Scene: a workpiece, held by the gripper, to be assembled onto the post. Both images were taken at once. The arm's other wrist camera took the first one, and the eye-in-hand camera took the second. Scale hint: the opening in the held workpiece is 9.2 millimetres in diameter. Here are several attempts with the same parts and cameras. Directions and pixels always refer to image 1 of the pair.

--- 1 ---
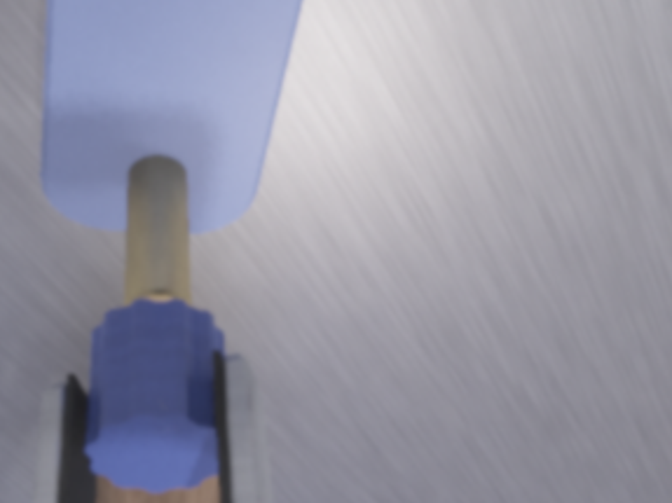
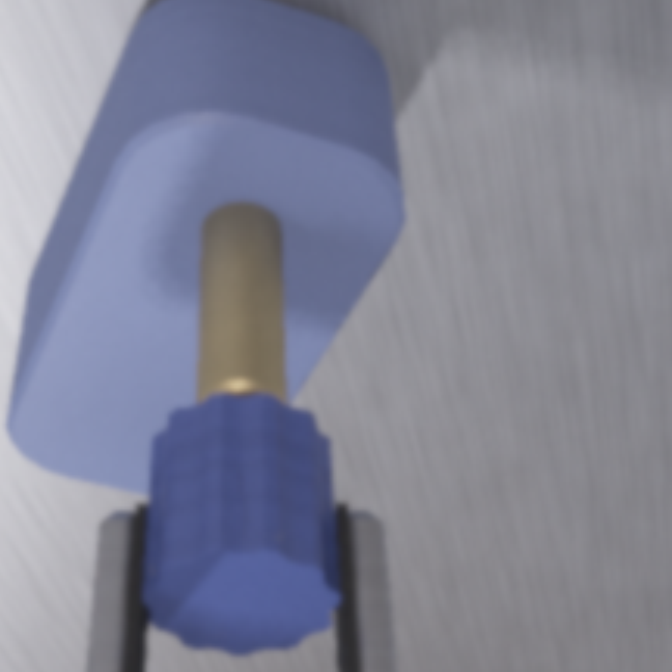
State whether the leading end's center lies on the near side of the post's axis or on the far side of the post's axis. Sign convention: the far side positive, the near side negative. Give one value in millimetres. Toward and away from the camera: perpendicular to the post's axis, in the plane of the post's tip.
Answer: -0.1

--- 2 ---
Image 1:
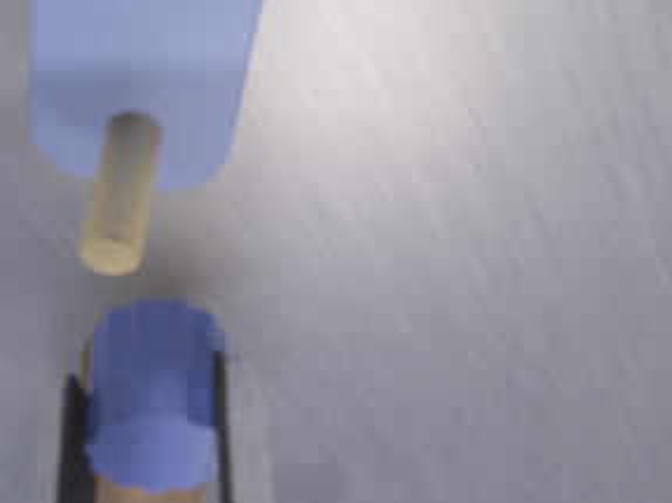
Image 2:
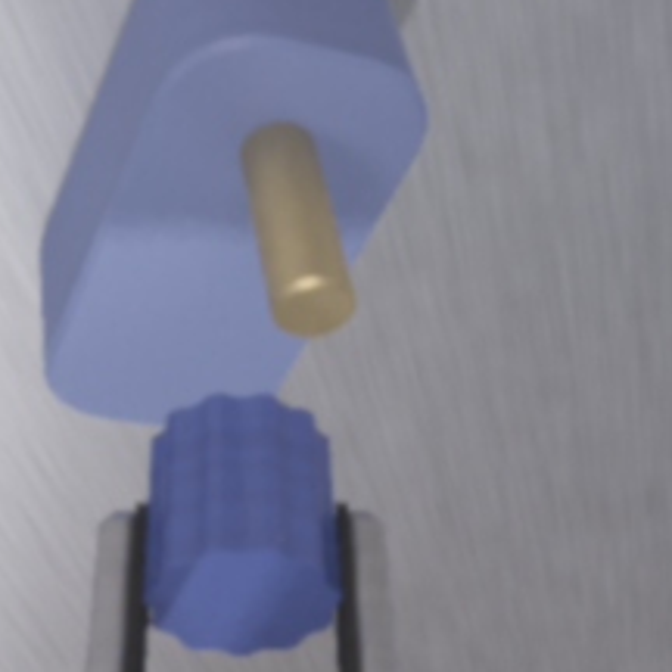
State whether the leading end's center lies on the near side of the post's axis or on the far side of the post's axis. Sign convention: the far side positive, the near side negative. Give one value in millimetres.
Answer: -4.8

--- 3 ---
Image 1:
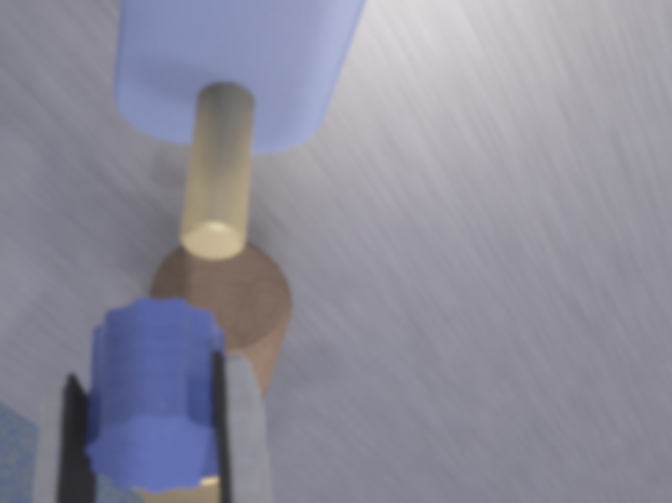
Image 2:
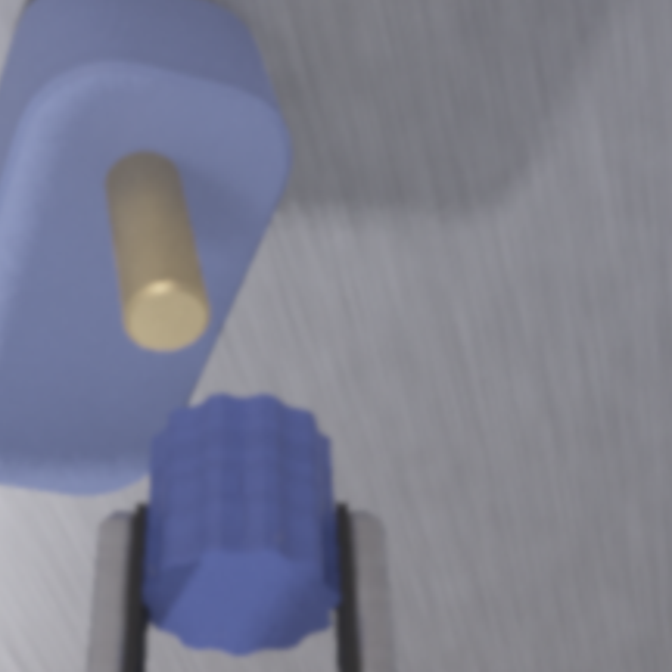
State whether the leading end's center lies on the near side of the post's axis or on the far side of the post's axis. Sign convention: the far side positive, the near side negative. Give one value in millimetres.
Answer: -1.7

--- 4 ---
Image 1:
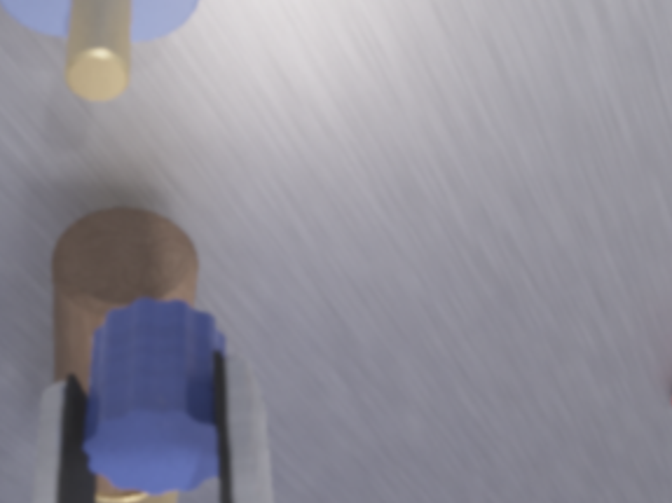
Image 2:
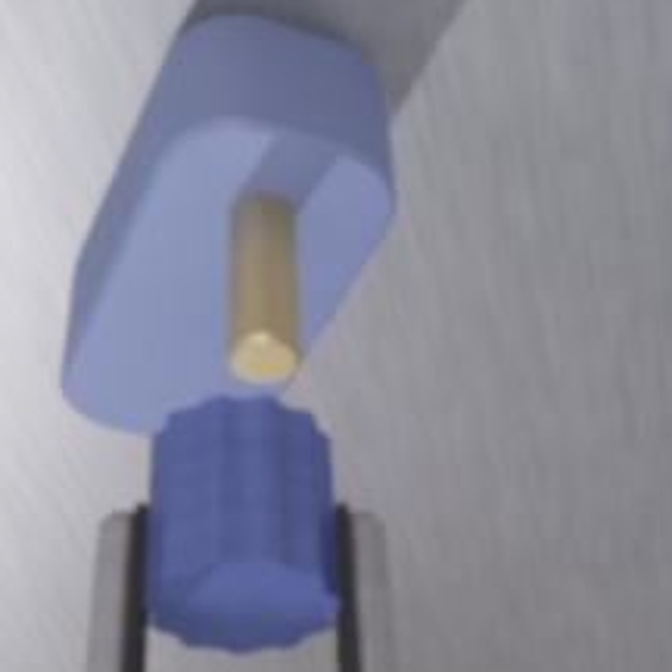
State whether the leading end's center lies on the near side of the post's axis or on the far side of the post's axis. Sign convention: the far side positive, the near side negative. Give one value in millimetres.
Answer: 19.3

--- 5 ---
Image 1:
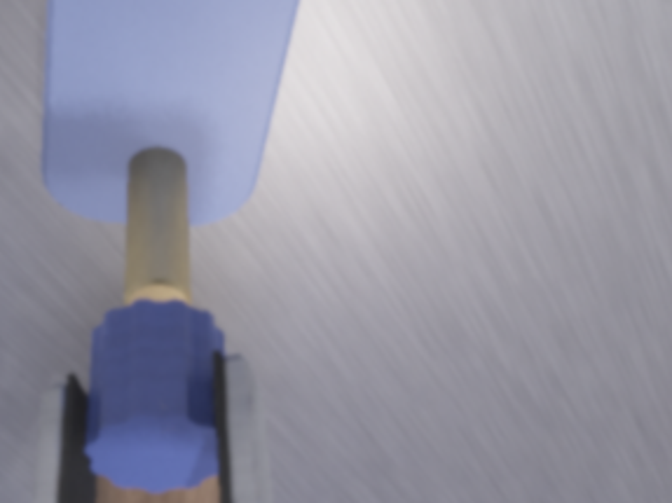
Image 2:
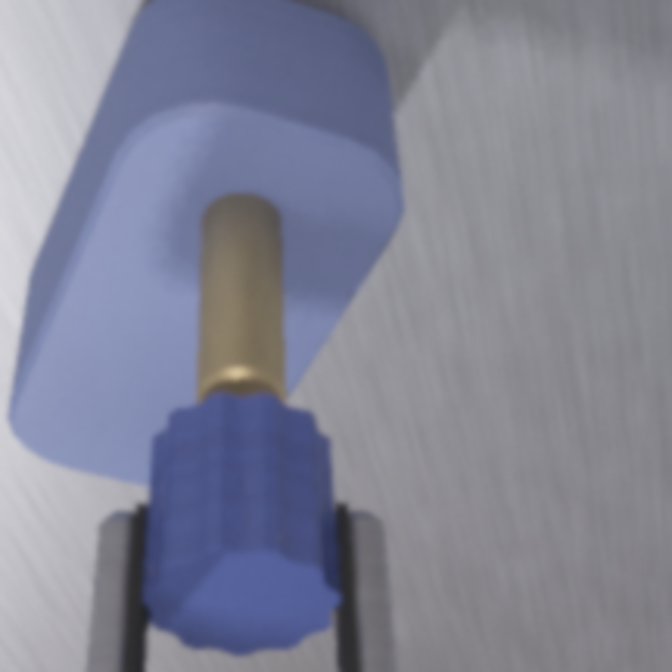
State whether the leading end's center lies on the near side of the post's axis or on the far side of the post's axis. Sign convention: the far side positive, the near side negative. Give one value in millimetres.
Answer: 0.0
